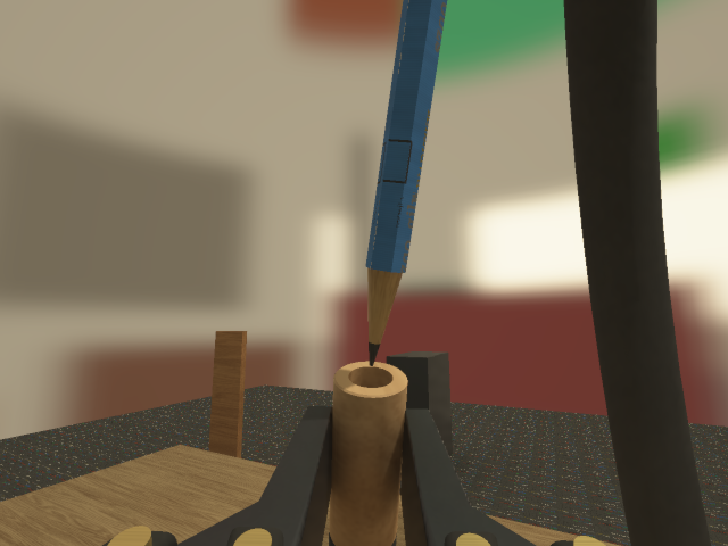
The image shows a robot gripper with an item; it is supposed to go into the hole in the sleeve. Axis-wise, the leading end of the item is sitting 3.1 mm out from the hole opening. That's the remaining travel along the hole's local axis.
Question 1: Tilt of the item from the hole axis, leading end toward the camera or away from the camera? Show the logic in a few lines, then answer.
Leading end at (371, 365)
50 mm back along its center line: (402, 154)
If it were straight, that would be at (382, 148)
The difference has a component of 3.5 px away from the camera
At about 0.84 px/mm, that's 3.5 / 0.84 = 4.2 mm
Its rear end leans asin(4.2 / 50) = 5° that way, so its leading end points toward the camera
Answer: Toward
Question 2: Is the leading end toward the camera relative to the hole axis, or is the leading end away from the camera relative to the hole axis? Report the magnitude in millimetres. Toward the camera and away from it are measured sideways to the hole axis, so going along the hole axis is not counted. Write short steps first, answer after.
Leading end at (371, 365), hole at (370, 376)
Gap along the axis ≈ 3.1 mm
Pushed straight in, it lands at (370, 377)
Its miss has a component of 0.8 px toward the camera
Scale that way ≈ 1.94 px/mm
Offset = 0.8 / 1.94 = 0.4 mm
Answer: 0.4 mm toward
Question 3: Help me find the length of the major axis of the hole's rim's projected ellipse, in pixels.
45
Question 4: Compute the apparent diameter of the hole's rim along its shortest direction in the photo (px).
21
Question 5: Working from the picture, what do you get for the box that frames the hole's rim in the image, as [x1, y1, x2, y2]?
[348, 366, 393, 387]
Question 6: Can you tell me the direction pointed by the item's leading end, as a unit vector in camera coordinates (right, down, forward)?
[-0.14, 0.98, 0.10]
